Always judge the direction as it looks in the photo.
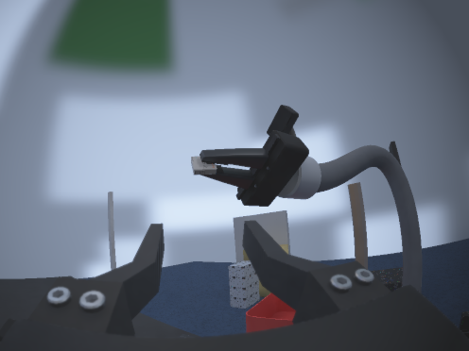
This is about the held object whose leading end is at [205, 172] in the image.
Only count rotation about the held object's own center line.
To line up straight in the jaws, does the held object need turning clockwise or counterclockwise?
clockwise
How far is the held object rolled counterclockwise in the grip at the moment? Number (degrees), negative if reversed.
14
